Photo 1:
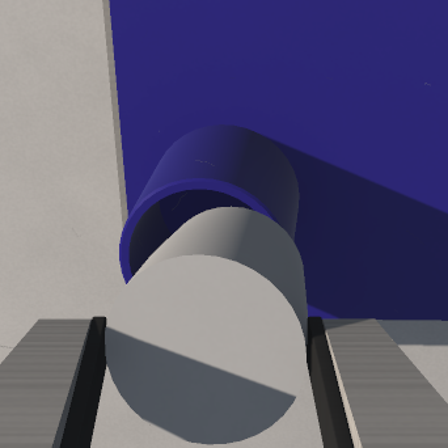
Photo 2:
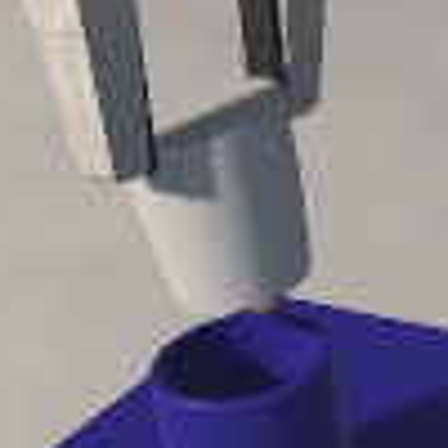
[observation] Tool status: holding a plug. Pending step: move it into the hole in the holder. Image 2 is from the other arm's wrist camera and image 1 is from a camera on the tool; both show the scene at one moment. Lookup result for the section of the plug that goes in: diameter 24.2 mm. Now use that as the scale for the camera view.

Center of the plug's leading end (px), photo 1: [233, 274]
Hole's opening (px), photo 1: [203, 260]
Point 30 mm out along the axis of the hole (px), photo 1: [171, 353]
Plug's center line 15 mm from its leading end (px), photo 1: [218, 313]
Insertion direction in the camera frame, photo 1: [0.14, -0.29, 0.95]
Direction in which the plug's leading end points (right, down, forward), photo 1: [0.16, -0.22, 0.96]
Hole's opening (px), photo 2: [239, 356]
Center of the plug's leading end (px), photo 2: [242, 278]
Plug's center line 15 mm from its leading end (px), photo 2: [218, 188]
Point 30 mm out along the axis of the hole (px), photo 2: [203, 173]
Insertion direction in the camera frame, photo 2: [0.17, 0.87, 0.46]
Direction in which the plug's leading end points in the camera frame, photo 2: [0.24, 0.87, 0.43]
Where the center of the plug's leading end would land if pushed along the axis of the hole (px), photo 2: [253, 334]
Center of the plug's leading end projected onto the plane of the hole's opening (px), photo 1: [240, 248]
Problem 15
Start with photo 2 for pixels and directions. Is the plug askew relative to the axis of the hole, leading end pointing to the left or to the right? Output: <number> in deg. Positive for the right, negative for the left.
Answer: 4
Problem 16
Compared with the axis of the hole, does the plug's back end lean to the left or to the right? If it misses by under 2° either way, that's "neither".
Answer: Left
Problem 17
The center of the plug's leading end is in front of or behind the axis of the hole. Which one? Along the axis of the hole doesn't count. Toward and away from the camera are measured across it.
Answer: Behind
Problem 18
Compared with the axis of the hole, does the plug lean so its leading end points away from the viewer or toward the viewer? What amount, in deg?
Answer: 2° toward
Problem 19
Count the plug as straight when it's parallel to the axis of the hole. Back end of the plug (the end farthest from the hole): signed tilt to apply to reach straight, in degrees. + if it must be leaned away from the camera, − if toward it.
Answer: -2°
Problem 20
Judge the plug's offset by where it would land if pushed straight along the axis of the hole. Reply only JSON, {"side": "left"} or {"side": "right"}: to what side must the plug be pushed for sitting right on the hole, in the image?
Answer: {"side": "left"}
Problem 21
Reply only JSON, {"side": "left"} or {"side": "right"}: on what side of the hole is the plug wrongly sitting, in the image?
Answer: {"side": "right"}
